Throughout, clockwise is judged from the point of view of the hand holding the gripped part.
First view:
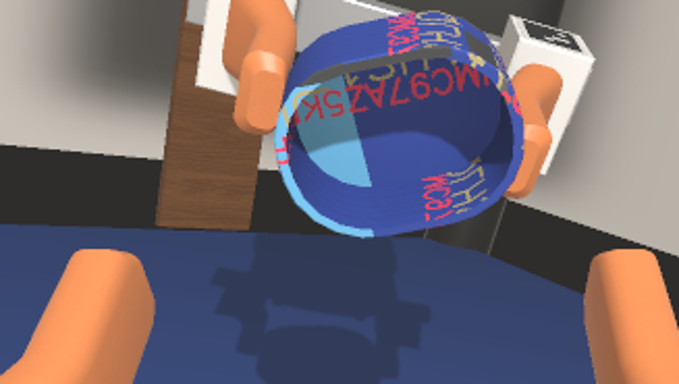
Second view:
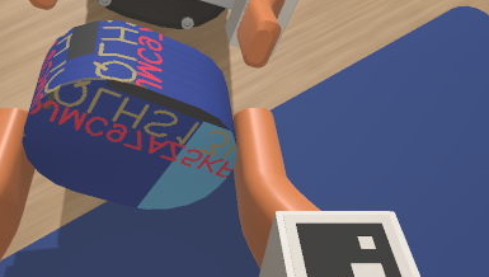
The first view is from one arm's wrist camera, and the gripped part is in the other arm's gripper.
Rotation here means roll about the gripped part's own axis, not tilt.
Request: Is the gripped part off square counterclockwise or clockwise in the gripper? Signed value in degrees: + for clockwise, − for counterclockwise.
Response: +27.3
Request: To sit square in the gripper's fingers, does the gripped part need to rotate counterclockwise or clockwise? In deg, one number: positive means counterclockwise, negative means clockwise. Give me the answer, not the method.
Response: +27.3
